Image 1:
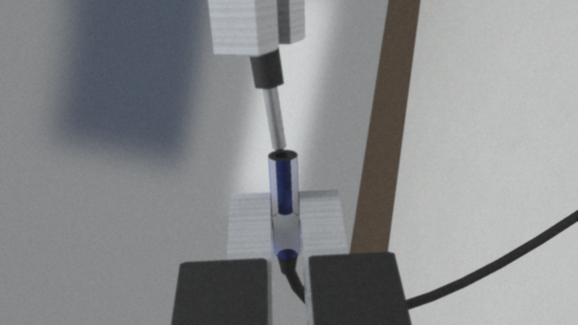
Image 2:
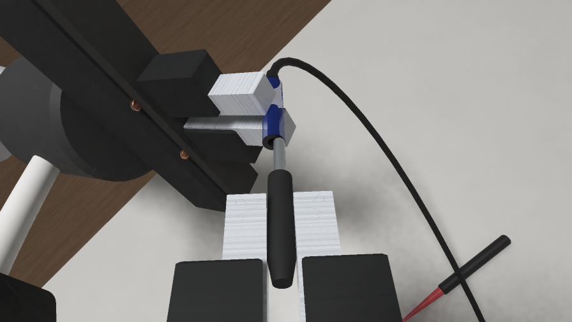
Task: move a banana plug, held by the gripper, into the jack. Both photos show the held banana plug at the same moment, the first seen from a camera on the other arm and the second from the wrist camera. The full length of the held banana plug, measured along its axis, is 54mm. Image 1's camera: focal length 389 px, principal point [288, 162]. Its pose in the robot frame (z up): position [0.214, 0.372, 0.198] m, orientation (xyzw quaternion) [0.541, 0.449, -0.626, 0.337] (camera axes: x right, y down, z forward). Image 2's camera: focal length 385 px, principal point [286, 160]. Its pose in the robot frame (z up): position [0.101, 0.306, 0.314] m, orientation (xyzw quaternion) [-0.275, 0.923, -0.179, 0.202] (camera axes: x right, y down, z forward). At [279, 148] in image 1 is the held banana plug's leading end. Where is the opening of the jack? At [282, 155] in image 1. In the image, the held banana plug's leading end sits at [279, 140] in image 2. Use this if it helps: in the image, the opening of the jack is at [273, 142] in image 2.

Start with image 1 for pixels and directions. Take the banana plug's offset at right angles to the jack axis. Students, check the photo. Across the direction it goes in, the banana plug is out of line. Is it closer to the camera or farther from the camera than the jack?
Farther

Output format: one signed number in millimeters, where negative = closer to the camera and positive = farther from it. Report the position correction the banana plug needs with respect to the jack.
-2.4

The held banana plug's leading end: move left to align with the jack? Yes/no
no

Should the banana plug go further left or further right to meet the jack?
right

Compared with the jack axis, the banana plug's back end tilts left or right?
left

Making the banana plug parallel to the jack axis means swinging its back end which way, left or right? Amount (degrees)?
5.8° right
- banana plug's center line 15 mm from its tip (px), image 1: [271, 96]
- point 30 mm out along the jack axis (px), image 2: [275, 214]
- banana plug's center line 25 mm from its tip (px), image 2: [280, 194]
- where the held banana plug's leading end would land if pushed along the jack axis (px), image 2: [279, 138]
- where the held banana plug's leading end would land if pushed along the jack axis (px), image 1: [279, 152]
